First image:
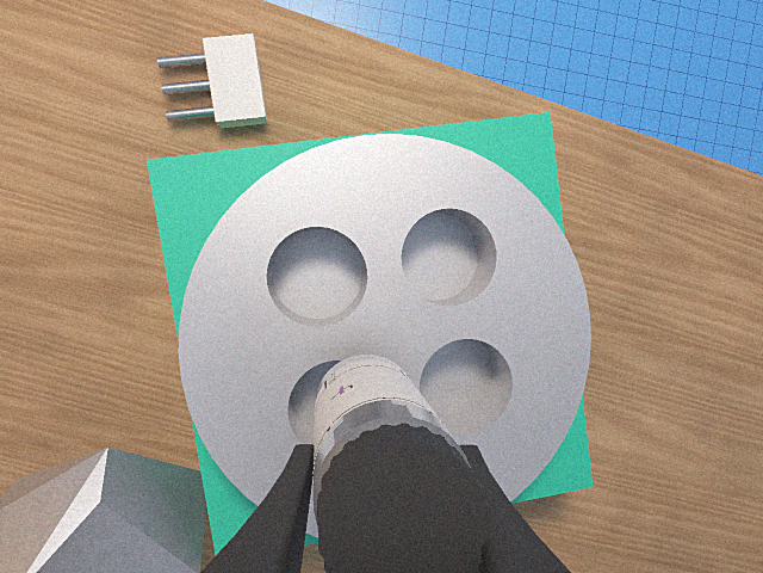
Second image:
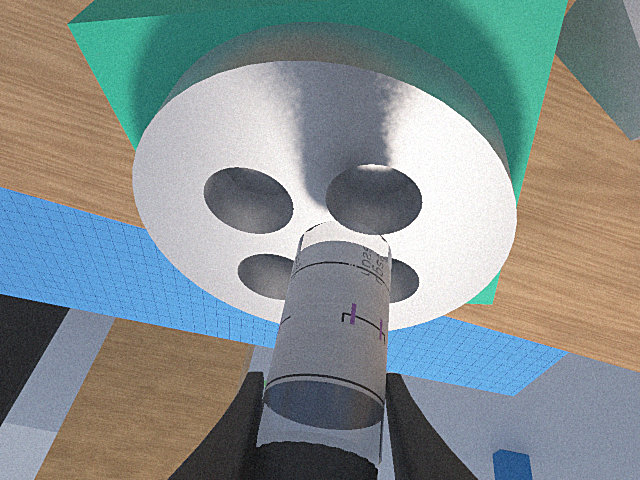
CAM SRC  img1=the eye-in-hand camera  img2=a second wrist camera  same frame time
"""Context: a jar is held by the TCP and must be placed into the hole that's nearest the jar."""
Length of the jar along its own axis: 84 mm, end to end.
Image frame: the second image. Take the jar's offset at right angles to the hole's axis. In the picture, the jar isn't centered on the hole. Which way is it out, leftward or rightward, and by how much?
Leftward, 8.3 mm
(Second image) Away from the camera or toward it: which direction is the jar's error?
Away from the camera.
